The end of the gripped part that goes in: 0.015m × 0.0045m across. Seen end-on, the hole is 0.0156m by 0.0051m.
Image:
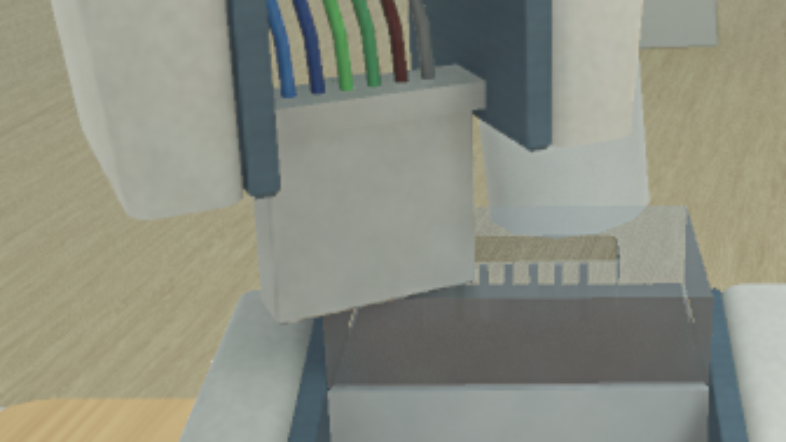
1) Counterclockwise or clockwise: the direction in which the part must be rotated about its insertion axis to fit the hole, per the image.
clockwise
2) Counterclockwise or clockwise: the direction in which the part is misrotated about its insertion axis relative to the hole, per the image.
counterclockwise
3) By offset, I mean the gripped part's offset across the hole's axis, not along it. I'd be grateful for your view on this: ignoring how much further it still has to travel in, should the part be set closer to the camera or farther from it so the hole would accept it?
farther
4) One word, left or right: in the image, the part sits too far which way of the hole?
left
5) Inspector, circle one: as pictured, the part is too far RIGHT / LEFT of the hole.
Left
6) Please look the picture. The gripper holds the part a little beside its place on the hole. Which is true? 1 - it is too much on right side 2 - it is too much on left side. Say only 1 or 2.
2
